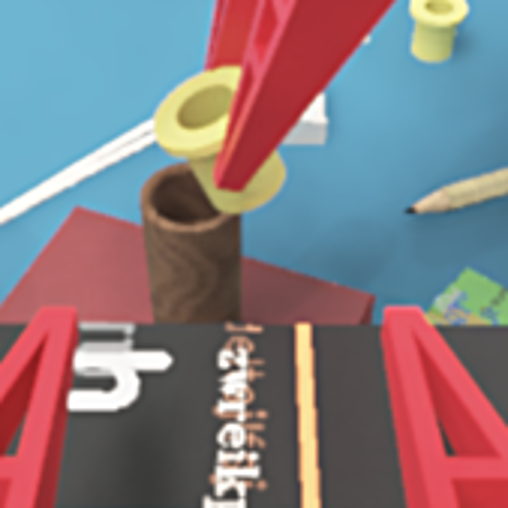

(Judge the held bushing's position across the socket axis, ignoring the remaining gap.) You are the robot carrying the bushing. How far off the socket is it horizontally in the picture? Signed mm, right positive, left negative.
+10.6 mm
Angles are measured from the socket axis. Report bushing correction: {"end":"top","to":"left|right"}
{"end":"top","to":"right"}
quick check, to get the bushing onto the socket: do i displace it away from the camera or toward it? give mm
away from the camera, 15.2 mm
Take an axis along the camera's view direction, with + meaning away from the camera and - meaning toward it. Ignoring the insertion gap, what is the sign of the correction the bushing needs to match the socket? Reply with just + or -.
+
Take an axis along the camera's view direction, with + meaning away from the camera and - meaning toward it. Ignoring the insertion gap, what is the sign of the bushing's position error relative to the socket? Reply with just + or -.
-
